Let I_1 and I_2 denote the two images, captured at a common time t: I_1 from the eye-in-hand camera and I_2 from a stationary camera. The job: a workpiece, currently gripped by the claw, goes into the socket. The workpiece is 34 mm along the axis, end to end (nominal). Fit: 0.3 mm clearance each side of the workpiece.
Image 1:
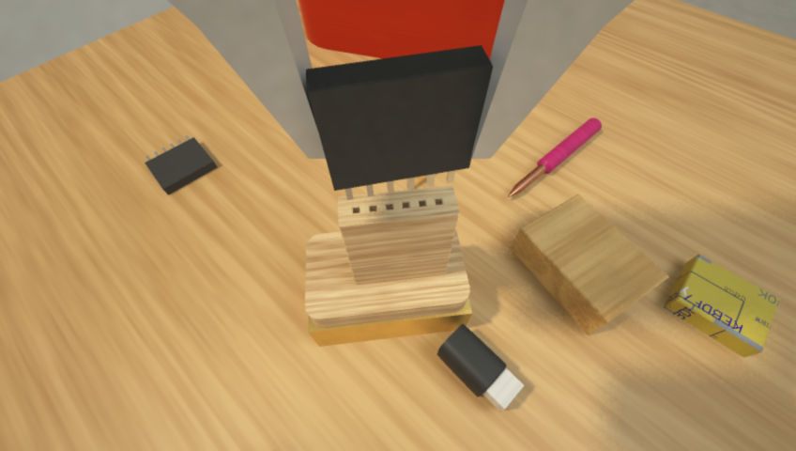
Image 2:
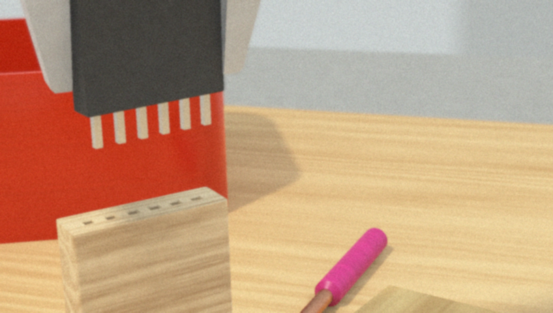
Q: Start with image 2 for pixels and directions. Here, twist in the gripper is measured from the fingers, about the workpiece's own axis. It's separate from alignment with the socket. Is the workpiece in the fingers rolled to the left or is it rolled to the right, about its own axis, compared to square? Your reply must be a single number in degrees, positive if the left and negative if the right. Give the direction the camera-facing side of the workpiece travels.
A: -11
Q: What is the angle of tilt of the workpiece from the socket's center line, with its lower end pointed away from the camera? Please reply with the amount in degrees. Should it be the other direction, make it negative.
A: 1
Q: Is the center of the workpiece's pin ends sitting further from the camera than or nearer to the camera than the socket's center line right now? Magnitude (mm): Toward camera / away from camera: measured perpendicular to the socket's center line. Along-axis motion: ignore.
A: 7.7 mm nearer
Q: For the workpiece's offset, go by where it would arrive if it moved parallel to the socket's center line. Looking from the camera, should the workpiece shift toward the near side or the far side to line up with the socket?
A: Far side
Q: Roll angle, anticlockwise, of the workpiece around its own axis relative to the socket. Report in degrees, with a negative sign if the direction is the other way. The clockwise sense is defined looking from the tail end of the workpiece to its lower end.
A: 5
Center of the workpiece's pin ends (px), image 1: (400,188)
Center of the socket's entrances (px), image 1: (397,205)
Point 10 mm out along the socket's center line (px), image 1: (397,185)
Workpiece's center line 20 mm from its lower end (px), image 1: (399,129)
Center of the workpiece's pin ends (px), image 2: (153,135)
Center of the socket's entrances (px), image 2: (143,209)
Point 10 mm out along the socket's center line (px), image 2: (140,166)
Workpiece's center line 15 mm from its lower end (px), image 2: (149,64)
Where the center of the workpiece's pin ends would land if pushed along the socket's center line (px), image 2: (159,221)
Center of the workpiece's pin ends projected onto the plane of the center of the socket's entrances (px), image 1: (401,228)
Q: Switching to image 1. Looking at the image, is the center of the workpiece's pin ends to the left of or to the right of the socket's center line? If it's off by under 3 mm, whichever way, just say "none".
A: none
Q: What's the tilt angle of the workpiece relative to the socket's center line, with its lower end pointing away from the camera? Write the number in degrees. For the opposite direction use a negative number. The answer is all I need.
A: 1
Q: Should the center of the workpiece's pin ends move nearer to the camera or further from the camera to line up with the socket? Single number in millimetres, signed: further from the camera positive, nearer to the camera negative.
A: 8.4
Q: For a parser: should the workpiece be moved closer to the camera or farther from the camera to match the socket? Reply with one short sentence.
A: It should be moved farther from the camera.
